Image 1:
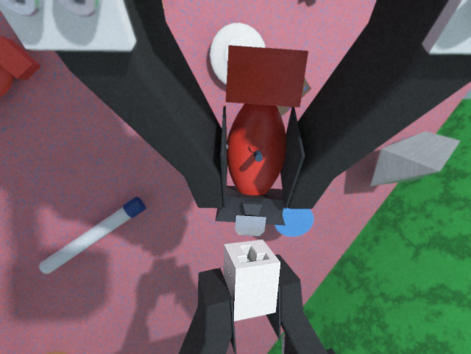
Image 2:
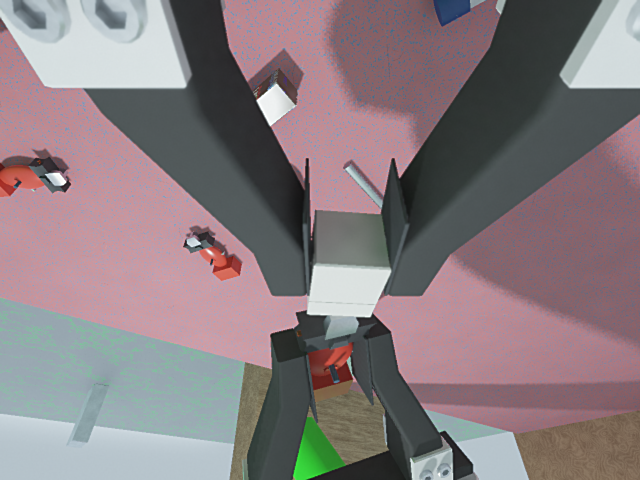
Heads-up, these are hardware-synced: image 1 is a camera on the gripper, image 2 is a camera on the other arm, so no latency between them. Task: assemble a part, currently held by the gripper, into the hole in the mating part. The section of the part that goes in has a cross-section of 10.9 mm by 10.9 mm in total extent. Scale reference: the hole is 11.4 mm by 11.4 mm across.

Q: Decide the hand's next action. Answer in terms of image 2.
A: Swing the part's rear end 5° away from the camera, pivoting on its tip. Roll it 17° counterclockwise, as seen from its rear end. Shift the part 0.19 cm left. Then slide it straight in.
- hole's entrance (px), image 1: [250, 252]
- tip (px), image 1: [248, 229]
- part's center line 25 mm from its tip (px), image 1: [254, 169]
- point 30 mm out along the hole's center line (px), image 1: [254, 182]
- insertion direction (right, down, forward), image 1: [-0.04, 0.96, 0.27]
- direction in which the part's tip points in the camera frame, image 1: [-0.07, 0.94, 0.34]
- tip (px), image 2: [338, 307]
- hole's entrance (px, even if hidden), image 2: [337, 288]
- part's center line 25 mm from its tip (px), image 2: [329, 344]
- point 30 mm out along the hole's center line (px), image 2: [326, 330]
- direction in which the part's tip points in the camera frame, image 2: [0.10, -0.69, -0.72]
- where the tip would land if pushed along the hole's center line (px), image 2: [343, 290]
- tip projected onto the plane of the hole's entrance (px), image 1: [247, 254]

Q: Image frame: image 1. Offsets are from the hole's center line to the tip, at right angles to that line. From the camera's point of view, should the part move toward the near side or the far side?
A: Toward the far side.

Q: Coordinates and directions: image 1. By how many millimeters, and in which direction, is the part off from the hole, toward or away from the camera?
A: 1.3 mm toward the camera
